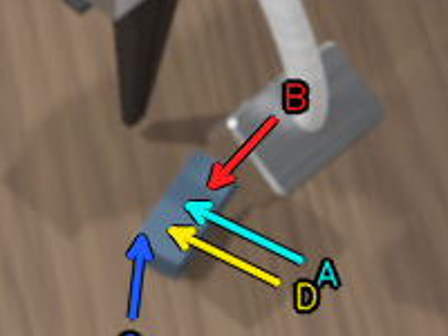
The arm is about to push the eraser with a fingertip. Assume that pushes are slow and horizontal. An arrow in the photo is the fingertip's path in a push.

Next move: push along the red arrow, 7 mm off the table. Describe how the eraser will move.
It slides along with almost no turn.
